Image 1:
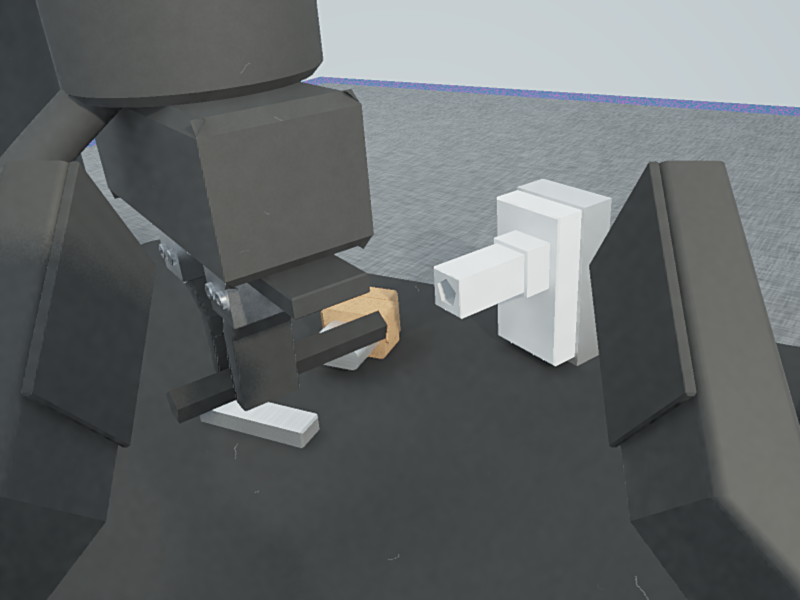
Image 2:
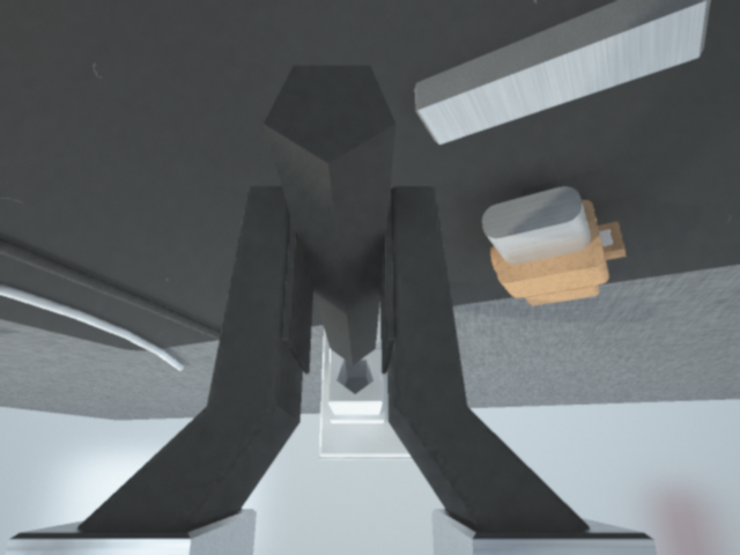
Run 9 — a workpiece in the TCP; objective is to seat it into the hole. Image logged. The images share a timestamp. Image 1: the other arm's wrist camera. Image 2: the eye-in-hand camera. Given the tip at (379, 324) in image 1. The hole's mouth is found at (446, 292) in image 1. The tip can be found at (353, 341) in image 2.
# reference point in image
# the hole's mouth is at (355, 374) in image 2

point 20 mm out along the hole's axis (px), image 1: (408, 308)
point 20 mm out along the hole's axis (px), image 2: (353, 361)
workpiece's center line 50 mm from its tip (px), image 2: (345, 262)
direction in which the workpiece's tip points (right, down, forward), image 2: [0.00, 0.38, 0.92]
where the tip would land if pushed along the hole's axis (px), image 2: (355, 367)
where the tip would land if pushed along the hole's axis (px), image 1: (446, 297)

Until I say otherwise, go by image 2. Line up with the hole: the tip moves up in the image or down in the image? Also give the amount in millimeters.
down, 2.1 mm
